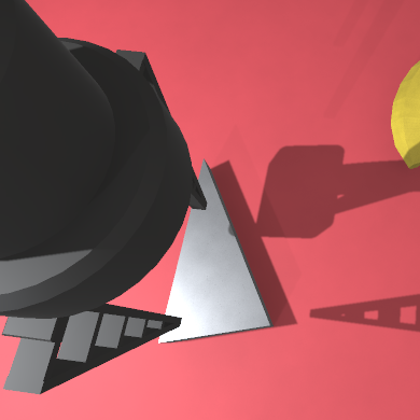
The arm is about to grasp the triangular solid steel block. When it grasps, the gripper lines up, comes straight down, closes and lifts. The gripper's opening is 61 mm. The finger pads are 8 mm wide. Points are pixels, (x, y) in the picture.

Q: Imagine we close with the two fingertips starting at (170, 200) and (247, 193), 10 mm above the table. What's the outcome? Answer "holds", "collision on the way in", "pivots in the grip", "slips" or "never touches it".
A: pivots in the grip
